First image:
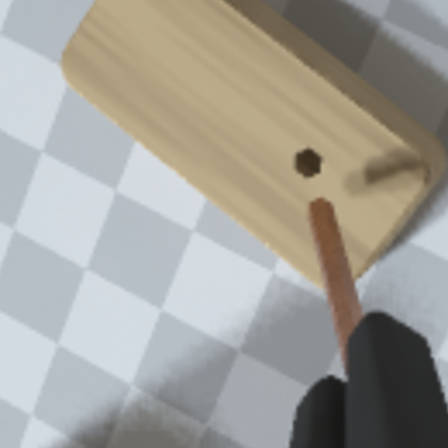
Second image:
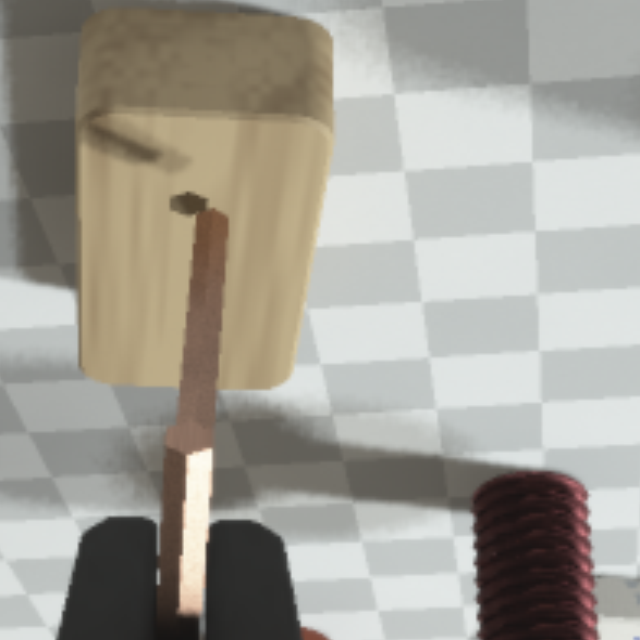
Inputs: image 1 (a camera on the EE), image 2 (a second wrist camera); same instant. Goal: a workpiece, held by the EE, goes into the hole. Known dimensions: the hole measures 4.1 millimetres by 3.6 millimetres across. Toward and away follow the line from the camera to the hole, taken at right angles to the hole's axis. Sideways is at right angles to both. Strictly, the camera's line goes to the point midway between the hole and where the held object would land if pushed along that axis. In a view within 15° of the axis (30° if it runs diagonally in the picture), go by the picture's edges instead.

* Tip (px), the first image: (319, 209)
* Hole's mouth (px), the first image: (307, 163)
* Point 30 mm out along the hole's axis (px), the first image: (231, 204)
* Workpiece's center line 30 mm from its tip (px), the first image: (347, 315)
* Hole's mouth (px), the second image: (188, 204)
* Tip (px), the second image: (212, 222)
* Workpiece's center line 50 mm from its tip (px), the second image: (180, 602)
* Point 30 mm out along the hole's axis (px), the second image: (180, 491)
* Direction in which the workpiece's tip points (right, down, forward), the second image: [0.02, -0.60, 0.80]
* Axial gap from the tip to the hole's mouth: 5.5 mm
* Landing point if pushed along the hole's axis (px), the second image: (213, 172)
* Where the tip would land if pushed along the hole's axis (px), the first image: (331, 201)
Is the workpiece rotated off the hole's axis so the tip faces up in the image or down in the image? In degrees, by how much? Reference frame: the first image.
Up, 21°
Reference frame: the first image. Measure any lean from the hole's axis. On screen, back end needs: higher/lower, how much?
Higher, 21°
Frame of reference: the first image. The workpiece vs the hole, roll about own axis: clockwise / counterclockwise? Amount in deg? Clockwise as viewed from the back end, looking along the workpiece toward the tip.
Unclear from this view: probably between 6° clockwise and 25° counterclockwise. A closer look or another angle would help.
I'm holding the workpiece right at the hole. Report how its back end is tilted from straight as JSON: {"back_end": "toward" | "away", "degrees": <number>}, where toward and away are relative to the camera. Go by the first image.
{"back_end": "toward", "degrees": 12}
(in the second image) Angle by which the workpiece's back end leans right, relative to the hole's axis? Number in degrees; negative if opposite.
-2
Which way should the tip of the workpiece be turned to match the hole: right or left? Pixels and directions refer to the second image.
Left
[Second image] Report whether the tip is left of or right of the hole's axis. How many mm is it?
Right, 2.2 mm
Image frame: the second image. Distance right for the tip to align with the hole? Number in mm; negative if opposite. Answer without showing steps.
-2.2
